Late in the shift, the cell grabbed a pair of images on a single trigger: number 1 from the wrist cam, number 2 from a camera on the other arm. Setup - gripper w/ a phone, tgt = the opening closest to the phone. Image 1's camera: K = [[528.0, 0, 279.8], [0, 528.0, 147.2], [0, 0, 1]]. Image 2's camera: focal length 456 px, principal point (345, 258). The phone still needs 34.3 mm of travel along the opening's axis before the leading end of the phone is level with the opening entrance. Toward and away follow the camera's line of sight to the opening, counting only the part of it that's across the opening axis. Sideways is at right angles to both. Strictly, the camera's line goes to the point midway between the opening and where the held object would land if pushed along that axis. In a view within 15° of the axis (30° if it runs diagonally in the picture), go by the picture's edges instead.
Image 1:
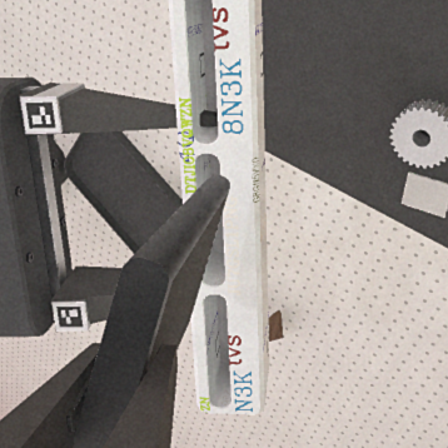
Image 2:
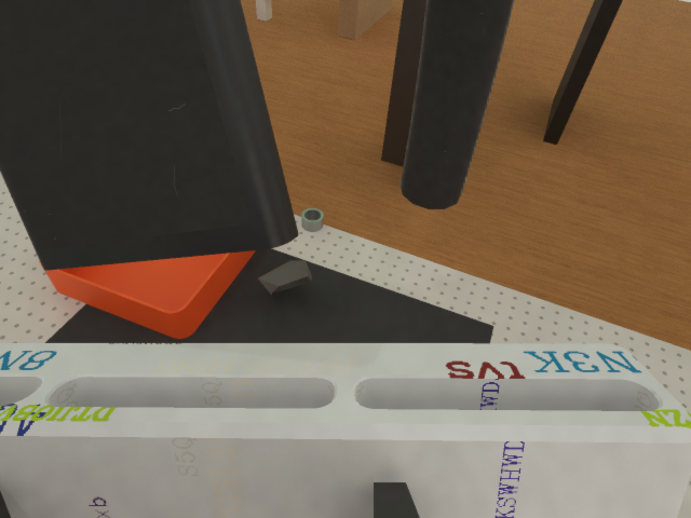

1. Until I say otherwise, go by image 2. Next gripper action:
Swing the phone's back end 8° right and 7° closer to the camera, pivoting on its tip. Roll it 17° counterclockwise, as seen from its back end. Shift the phone 1.8 mm right and 2.4 mm closer to the camera. Then slide it straight in.
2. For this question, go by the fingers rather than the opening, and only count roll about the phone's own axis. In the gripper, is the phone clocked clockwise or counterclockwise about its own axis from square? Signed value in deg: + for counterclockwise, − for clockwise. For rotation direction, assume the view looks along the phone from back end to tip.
-17
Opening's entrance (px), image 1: (210, 222)
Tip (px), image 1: (198, 252)
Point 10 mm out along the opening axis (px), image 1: (206, 232)
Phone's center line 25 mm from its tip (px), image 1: (186, 272)
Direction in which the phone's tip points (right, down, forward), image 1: [0.02, -0.10, 0.99]
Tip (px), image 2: (159, 252)
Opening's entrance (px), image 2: (192, 390)
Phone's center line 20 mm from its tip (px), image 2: (126, 160)
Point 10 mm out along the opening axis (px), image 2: (186, 354)
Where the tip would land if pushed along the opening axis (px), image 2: (183, 386)
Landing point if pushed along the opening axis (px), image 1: (213, 217)
